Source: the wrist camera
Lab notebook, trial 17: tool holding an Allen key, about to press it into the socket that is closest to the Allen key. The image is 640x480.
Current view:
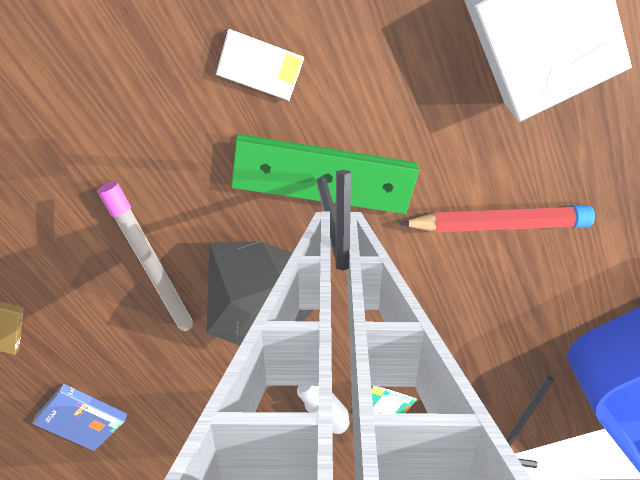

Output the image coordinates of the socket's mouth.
(327, 178)
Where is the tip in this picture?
(321, 181)
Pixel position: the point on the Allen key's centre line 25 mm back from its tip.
(326, 200)
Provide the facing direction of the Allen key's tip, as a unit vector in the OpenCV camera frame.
[-0.08, -0.40, 0.91]
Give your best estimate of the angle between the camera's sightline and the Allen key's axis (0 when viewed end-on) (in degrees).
18
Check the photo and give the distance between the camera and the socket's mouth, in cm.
24.9 cm
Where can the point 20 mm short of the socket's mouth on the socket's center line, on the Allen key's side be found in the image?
(328, 201)
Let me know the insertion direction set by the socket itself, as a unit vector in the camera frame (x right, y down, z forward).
[-0.01, -0.56, 0.83]
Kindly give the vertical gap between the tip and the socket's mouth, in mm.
3
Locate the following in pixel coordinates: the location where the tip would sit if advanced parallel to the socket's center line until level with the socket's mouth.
(321, 178)
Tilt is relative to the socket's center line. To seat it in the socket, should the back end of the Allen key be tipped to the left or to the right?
left
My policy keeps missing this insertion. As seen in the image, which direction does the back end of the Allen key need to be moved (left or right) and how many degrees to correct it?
Left, 4 degrees
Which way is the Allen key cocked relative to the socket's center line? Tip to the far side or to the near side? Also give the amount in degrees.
10 degrees to the far side
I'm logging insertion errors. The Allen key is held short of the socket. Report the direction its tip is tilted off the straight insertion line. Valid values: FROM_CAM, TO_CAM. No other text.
FROM_CAM
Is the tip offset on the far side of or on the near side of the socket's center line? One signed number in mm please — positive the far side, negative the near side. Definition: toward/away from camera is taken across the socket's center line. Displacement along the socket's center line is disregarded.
0
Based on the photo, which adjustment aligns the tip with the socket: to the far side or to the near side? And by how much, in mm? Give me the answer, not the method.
0 mm
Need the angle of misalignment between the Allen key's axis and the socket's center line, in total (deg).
11
